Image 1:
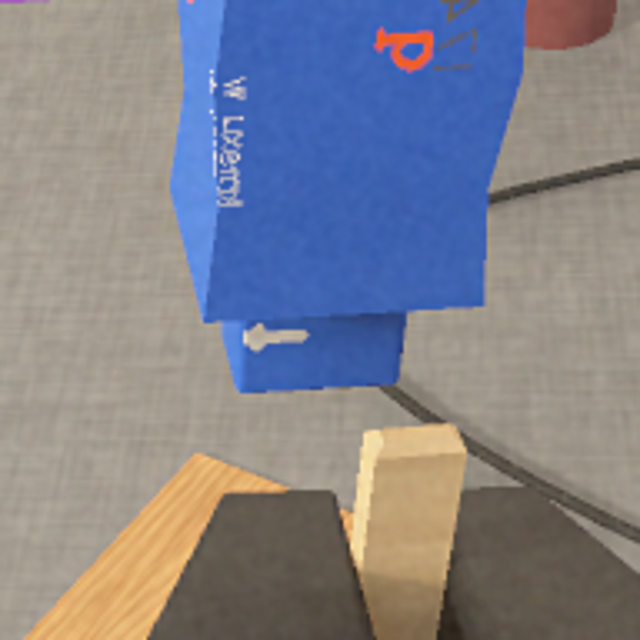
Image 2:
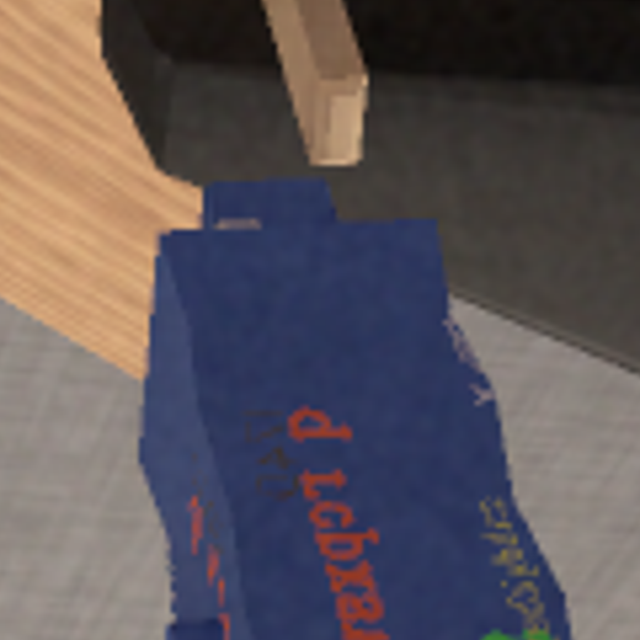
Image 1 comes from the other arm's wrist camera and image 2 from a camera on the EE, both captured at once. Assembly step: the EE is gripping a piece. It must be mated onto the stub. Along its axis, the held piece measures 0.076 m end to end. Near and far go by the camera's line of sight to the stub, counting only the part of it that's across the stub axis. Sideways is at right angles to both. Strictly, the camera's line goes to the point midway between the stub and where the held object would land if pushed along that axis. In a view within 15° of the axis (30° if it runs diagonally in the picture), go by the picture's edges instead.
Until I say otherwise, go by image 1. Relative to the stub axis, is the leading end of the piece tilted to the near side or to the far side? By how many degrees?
0°
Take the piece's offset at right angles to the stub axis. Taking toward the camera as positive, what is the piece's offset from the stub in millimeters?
-3 mm
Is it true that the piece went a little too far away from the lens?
Yes
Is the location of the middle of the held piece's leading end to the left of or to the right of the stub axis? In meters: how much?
Left, 0.007 m
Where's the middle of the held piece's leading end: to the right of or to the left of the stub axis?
Left
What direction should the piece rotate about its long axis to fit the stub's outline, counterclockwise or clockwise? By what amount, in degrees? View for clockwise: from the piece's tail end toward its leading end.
Counterclockwise, 2°
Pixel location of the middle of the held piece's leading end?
[307, 358]
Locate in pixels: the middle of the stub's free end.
[416, 433]
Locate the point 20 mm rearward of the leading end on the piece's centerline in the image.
[333, 79]
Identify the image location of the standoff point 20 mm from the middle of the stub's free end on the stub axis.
[456, 157]
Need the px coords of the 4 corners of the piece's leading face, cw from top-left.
[219, 331], [374, 322], [400, 387], [236, 397]
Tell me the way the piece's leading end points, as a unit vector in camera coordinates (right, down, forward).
[0.04, 0.79, 0.61]
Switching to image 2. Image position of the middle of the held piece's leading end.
[256, 249]
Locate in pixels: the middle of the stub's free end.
[341, 129]
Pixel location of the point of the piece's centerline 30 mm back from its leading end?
[349, 599]
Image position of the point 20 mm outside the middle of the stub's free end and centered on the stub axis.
[409, 344]
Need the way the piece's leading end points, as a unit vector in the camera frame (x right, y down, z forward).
[-0.05, -0.73, 0.68]
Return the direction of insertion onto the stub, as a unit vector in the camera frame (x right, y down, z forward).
[-0.05, -0.73, 0.68]
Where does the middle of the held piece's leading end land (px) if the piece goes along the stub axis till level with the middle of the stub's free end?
[249, 221]
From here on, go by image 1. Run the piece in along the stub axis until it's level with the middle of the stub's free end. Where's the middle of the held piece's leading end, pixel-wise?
[304, 393]
